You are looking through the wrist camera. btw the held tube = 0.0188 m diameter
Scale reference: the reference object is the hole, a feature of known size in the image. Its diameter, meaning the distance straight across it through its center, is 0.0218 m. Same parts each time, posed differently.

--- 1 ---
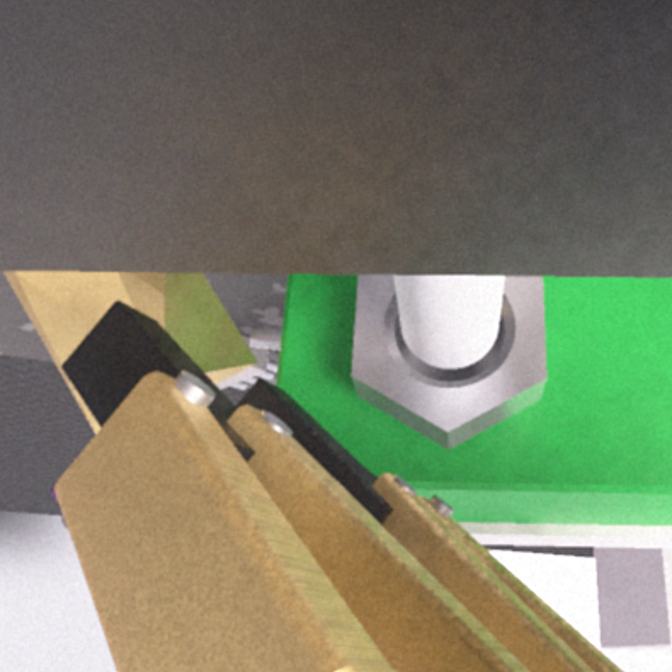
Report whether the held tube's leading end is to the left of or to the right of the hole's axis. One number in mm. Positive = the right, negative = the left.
0
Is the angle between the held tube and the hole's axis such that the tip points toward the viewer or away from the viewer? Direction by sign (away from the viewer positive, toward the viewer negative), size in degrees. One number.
0
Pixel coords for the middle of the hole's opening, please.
[449, 325]

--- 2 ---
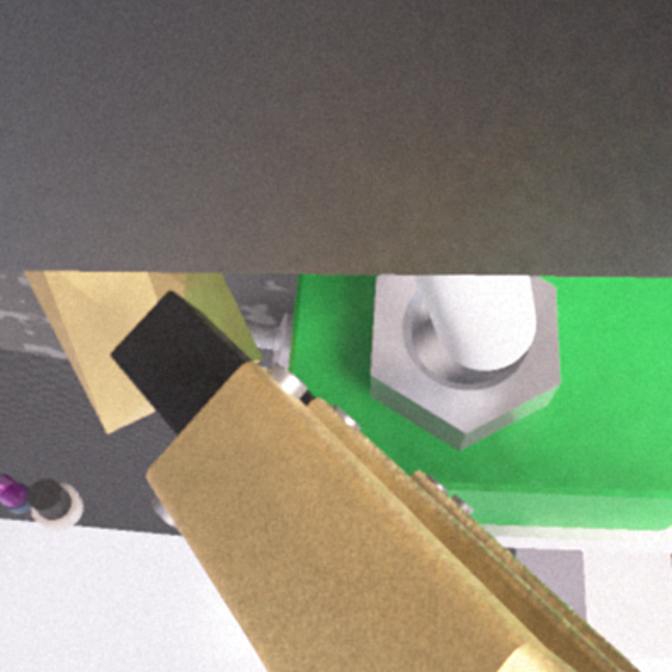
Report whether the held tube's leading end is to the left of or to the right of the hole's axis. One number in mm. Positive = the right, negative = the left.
3
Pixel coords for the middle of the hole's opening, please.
[466, 329]

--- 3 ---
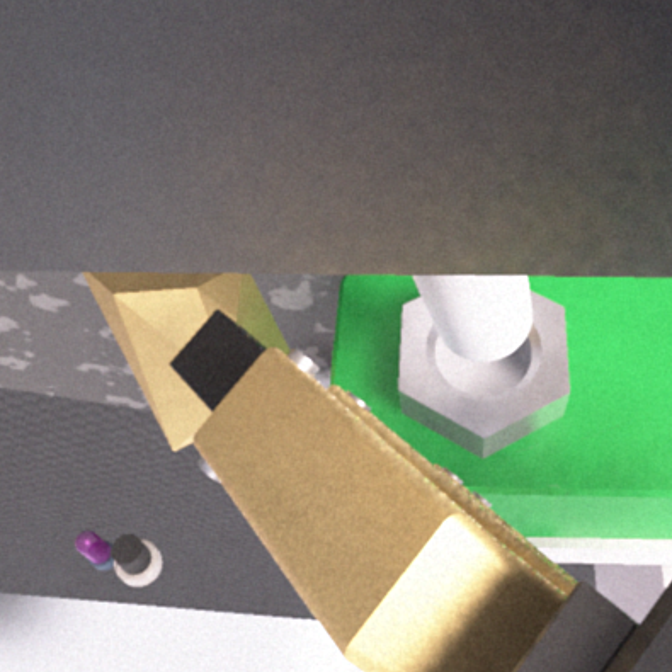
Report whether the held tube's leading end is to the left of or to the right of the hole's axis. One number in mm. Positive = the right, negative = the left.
-1
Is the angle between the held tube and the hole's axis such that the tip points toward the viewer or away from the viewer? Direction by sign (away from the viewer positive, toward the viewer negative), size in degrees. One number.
9
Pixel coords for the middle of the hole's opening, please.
[483, 347]

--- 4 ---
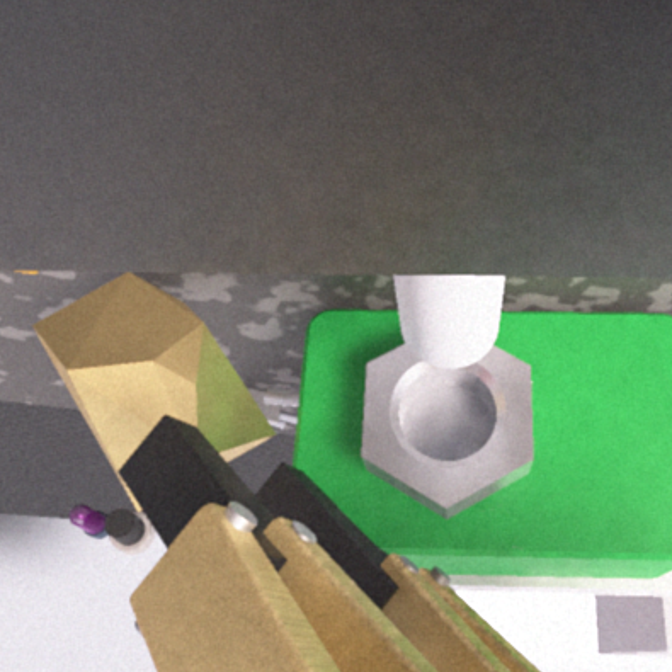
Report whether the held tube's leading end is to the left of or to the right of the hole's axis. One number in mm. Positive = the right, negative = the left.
1
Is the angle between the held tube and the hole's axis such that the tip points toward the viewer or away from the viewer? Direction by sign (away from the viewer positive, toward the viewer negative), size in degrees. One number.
0
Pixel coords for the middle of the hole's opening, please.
[447, 410]
